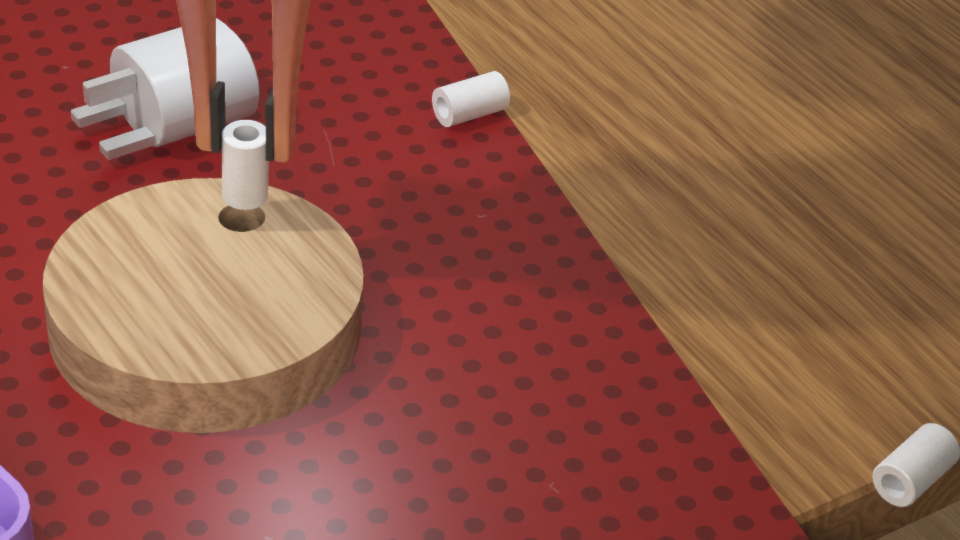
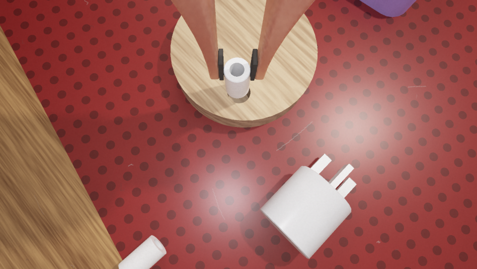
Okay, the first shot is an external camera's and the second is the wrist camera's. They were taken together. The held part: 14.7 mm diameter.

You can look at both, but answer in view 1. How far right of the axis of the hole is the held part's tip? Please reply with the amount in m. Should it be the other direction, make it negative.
0.0011
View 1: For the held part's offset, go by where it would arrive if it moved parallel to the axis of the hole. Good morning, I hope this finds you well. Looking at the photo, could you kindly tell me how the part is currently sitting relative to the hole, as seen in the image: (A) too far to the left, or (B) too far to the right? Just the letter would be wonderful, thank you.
B
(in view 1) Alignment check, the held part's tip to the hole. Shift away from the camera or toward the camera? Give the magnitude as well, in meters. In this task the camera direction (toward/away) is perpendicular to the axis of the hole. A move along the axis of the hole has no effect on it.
away, 0.0003 m
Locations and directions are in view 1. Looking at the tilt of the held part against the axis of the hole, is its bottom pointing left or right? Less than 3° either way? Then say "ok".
ok
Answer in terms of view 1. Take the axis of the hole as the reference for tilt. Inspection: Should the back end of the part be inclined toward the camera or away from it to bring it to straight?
The back end should be inclined 2° away from the camera.
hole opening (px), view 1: [241, 217]
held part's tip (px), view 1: [245, 194]
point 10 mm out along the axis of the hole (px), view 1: [241, 192]
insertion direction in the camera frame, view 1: [-0.07, 0.77, 0.64]
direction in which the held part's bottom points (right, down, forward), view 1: [-0.10, 0.74, 0.66]
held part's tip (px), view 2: [237, 87]
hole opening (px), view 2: [238, 92]
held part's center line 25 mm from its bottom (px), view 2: [236, 69]
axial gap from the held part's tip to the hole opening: 0.0093 m
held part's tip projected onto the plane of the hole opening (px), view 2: [237, 92]
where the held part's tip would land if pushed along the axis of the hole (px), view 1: [245, 217]
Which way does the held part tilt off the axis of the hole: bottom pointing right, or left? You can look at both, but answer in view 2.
right
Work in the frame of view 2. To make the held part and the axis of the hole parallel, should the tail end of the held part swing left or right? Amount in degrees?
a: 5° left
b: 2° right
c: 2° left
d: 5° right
b
